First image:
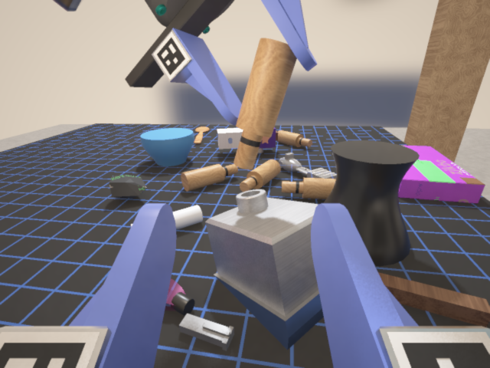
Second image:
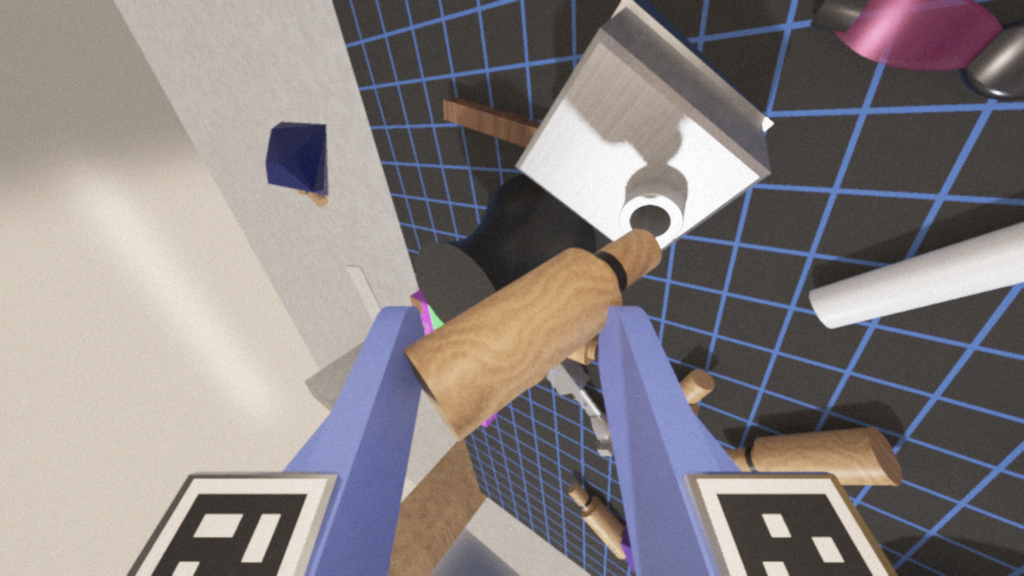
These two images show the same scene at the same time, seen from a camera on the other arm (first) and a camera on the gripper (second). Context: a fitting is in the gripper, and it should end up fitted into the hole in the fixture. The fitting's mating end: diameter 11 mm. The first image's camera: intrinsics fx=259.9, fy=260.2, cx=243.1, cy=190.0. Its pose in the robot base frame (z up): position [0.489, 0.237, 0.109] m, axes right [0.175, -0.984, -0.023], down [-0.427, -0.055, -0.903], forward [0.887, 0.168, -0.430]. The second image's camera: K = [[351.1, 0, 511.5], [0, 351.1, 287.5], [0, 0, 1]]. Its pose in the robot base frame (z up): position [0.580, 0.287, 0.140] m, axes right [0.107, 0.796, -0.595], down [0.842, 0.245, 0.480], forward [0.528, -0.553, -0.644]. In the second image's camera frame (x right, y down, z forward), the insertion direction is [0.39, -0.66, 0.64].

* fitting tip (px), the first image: [243, 165]
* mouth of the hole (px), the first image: [250, 193]
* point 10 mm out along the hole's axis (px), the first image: [247, 176]
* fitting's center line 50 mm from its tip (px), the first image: [272, 70]
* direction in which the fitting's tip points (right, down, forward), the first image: [-0.28, 0.89, 0.35]
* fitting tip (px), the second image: [643, 248]
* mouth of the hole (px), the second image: [649, 221]
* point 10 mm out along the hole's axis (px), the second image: [644, 242]
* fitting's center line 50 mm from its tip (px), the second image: [478, 361]
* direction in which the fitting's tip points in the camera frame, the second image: [0.78, -0.48, 0.39]
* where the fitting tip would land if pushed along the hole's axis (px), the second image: [652, 212]
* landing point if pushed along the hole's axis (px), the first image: [248, 195]

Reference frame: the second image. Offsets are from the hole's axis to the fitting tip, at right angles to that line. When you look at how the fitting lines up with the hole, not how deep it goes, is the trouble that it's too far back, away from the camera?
No

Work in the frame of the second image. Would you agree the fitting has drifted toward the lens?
Yes

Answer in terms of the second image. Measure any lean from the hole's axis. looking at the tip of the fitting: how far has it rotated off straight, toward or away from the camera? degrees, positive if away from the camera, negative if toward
-1.6°

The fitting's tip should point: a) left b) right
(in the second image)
a

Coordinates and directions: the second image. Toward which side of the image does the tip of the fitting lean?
Right

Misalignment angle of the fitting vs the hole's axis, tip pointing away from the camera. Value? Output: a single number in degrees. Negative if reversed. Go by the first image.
10.0

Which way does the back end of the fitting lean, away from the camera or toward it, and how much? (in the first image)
Toward the camera, 10.0 degrees.
